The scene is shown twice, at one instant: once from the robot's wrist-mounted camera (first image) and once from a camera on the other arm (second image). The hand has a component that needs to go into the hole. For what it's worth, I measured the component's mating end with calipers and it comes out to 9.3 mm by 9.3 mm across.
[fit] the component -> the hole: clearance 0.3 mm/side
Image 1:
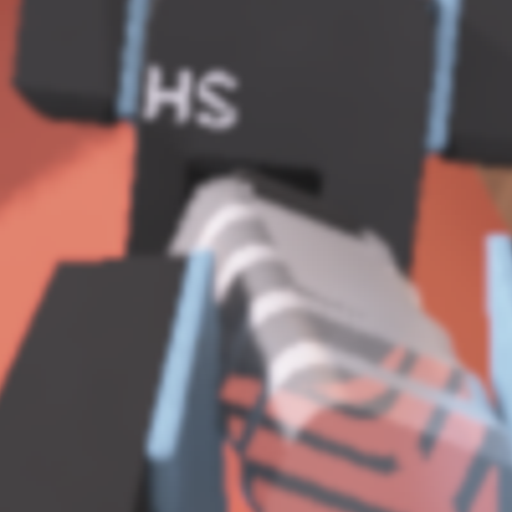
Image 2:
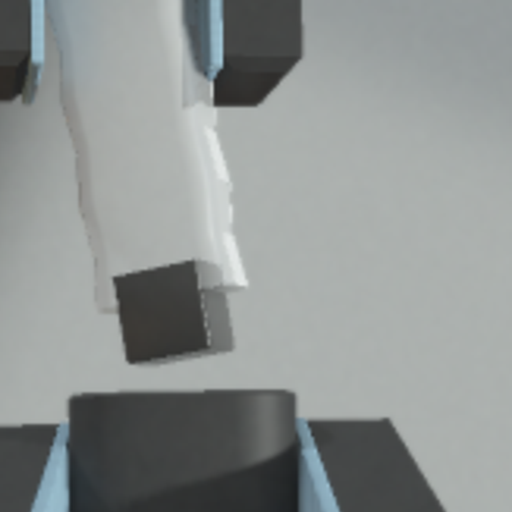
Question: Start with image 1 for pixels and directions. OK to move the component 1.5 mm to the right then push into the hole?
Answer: Not yet. That move goes the wrong way. Swing the component's back end 8.5° to the left, pivoting on its tip. Turn it 17.9° anticlockwise, as seen from its back end. Shift the component 1.5 mm to the left. Then push it straight in.

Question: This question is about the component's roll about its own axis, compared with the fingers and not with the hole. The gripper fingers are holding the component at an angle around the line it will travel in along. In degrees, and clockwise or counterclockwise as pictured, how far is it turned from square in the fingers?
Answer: 26.9 degrees, clockwise

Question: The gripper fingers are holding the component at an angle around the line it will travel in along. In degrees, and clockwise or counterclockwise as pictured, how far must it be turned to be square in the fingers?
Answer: 26.9 degrees, counterclockwise

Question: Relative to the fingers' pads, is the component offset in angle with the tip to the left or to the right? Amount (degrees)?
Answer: Left, 8.4°
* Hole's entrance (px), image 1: [249, 230]
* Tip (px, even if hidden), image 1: [269, 246]
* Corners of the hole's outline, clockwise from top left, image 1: [188, 157], [323, 172], [309, 302], [175, 288]
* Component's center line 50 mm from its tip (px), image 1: [387, 476]
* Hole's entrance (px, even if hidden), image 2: [198, 398]
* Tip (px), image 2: [182, 357]
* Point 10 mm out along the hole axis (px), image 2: [196, 301]
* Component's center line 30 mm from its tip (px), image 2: [134, 73]
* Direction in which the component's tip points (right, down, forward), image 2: [0.17, 0.99, -0.02]
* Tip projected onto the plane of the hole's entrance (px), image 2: [182, 398]
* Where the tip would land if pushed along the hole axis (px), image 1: [270, 233]
